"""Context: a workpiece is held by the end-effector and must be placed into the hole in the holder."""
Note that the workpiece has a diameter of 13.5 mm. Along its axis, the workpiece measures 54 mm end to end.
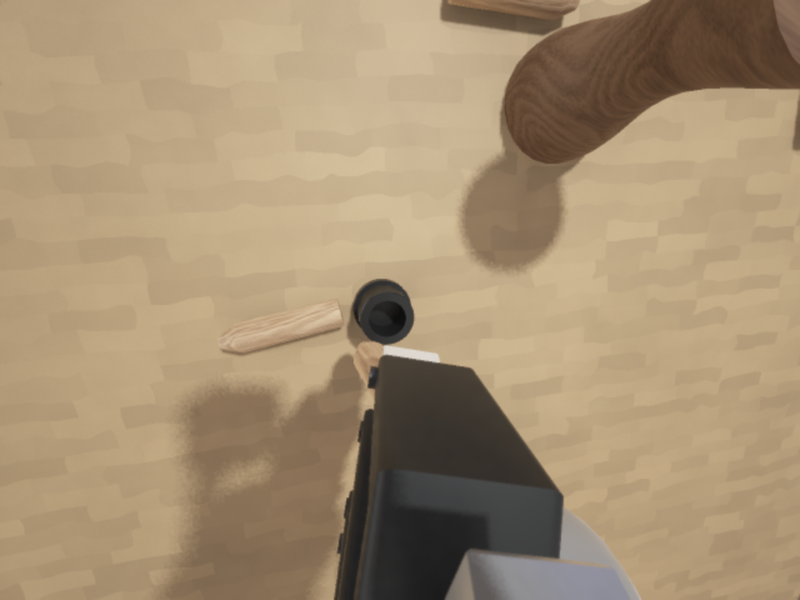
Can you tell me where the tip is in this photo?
[363, 348]
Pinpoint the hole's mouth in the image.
[387, 319]
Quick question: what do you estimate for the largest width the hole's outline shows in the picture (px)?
38
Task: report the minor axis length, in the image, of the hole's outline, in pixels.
35
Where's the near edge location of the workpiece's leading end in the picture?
[362, 342]
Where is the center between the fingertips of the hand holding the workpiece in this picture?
[400, 396]
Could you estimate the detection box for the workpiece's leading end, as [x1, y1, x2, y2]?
[356, 341, 370, 355]
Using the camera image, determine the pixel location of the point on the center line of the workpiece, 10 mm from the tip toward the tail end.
[371, 359]
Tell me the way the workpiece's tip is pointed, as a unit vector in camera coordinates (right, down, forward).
[-0.40, -0.32, 0.86]
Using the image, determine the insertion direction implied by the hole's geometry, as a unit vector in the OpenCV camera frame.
[-0.18, -0.24, 0.96]
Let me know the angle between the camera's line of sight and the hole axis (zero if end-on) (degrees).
19
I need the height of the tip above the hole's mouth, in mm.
7
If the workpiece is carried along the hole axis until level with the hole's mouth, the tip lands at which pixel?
[362, 342]
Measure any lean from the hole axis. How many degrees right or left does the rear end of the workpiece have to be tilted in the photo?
11° left.
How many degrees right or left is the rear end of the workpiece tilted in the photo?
11° right.
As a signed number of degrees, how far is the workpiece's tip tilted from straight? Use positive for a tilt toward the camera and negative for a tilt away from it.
+10°
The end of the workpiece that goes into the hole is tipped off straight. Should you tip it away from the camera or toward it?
away
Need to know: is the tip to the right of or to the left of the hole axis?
left
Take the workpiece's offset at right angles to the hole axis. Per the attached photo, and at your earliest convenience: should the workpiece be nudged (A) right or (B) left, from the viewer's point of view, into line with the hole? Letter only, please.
A
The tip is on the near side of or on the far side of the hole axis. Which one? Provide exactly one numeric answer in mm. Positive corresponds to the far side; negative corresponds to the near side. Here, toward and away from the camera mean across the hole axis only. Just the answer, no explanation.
6
